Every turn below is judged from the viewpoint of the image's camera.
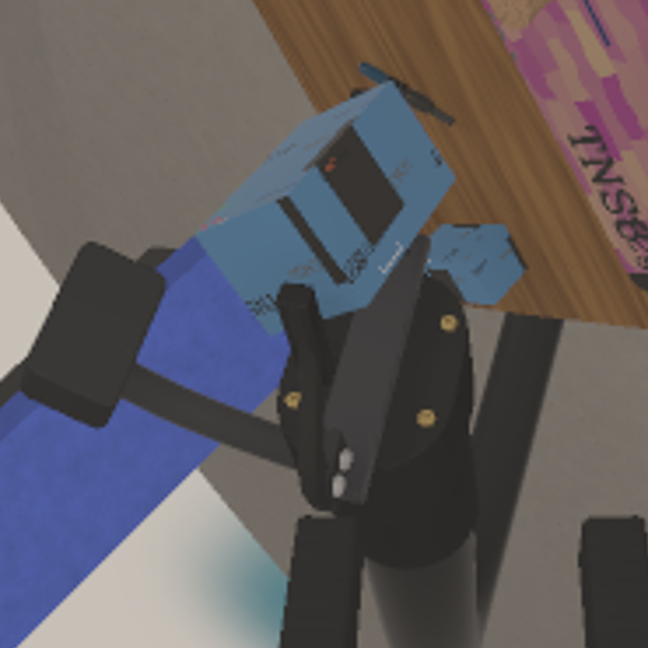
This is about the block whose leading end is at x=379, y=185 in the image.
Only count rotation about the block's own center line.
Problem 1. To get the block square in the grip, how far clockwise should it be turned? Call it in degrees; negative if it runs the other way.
-16.4
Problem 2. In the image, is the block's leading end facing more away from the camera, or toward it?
Toward
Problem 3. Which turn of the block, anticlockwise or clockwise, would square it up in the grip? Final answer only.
Anticlockwise
